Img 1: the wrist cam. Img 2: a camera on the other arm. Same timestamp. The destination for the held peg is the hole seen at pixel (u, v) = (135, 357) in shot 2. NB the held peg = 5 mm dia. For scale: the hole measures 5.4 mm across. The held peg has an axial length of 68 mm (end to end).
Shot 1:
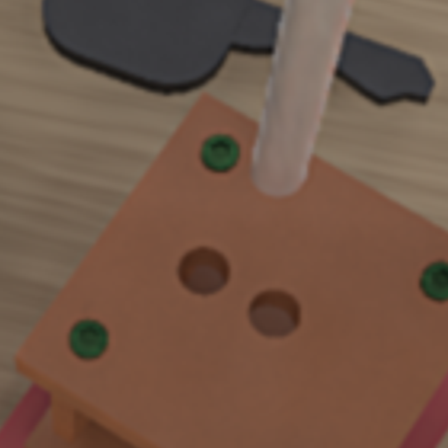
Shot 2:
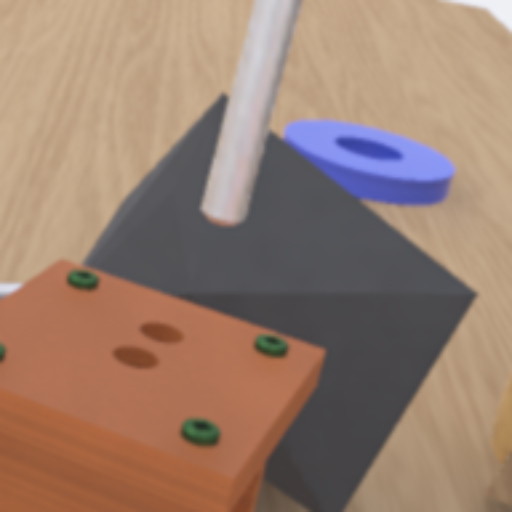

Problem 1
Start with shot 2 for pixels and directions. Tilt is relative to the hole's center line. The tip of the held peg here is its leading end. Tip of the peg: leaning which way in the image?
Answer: Left
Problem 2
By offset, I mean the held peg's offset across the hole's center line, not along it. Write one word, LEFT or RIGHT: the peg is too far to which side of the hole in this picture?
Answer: RIGHT
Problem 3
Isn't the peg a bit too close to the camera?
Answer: No
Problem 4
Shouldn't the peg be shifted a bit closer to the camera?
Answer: Yes
